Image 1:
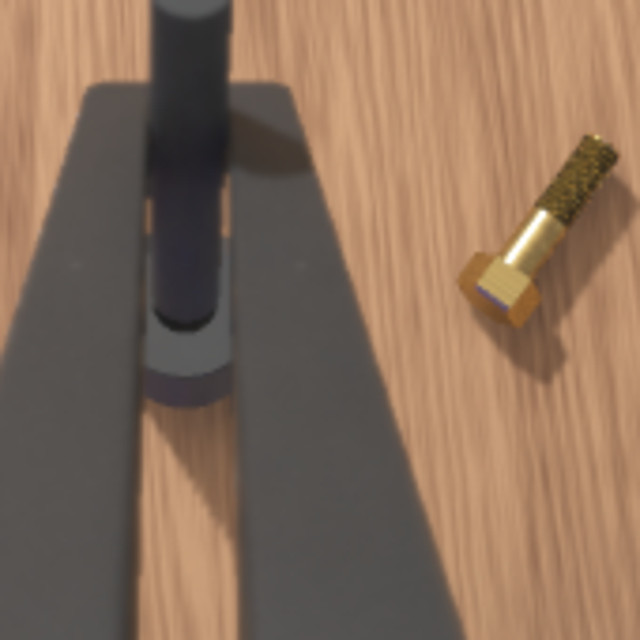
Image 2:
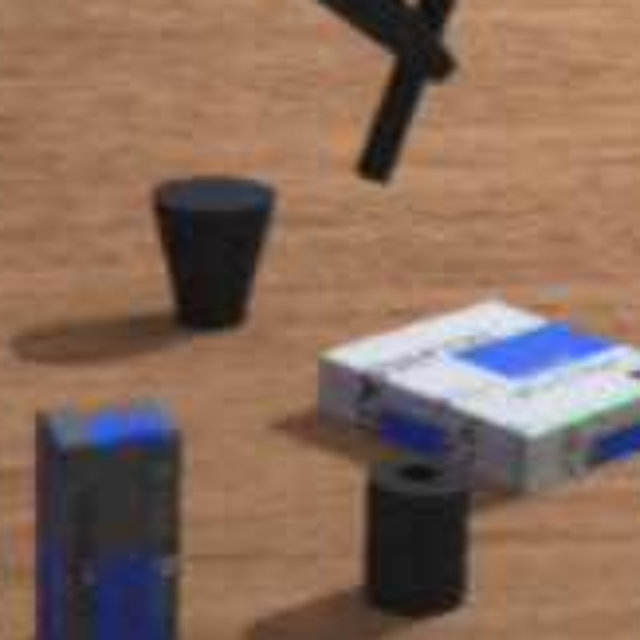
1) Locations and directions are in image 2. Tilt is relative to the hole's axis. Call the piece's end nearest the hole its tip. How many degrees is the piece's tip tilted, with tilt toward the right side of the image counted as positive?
-18°
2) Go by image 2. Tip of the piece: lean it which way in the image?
Right
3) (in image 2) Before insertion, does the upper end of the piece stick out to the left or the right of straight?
right
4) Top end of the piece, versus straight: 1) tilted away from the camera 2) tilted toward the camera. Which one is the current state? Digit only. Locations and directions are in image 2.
1
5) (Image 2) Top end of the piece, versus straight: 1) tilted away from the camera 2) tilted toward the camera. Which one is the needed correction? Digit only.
2
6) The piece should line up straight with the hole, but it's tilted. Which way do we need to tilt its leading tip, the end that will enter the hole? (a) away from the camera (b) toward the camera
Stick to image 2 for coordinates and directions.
a
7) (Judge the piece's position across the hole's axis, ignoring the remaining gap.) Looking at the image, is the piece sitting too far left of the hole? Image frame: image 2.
Yes
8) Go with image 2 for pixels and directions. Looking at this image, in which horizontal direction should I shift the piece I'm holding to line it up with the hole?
To the right.
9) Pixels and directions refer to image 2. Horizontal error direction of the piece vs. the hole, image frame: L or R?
L
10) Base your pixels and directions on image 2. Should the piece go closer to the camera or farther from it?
Farther
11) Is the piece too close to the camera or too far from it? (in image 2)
Too close
